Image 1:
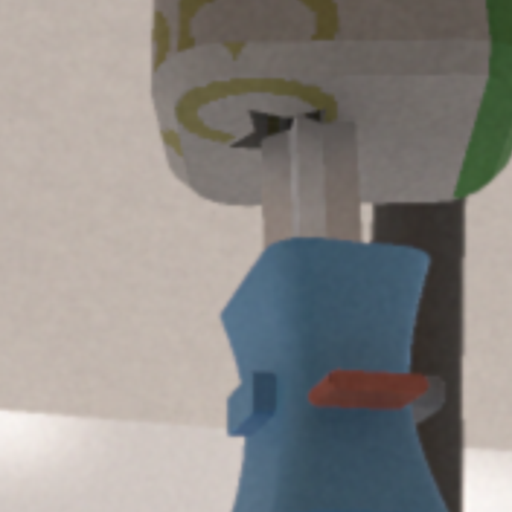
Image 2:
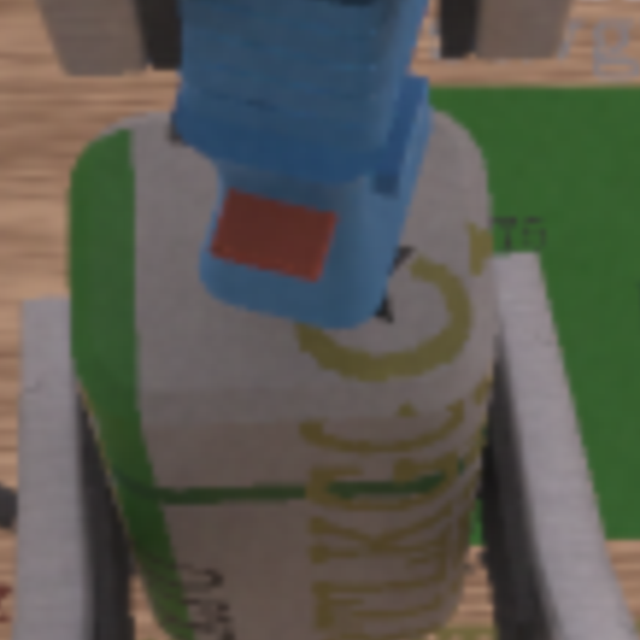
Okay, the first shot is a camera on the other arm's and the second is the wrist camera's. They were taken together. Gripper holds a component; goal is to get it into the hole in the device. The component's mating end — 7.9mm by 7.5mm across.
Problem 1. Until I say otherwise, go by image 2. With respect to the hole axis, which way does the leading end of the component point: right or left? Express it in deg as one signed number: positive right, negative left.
0
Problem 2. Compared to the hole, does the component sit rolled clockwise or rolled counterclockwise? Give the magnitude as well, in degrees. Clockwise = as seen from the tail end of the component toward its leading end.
17 deg clockwise
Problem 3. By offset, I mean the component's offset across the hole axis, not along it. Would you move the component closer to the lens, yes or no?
No
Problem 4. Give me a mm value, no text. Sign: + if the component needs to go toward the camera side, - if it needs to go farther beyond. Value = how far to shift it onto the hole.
-1.6
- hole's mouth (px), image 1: (288, 135)
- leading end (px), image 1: (312, 136)
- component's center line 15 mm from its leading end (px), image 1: (319, 311)
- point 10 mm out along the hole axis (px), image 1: (291, 247)
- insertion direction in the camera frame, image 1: [-0.05, -0.93, 0.36]
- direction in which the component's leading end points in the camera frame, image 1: [-0.05, -0.93, 0.36]
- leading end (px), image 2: (320, 285)
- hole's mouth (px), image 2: (347, 271)
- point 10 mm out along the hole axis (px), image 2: (346, 202)
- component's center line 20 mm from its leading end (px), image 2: (314, 137)
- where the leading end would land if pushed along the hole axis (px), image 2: (321, 292)
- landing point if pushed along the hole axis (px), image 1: (312, 125)
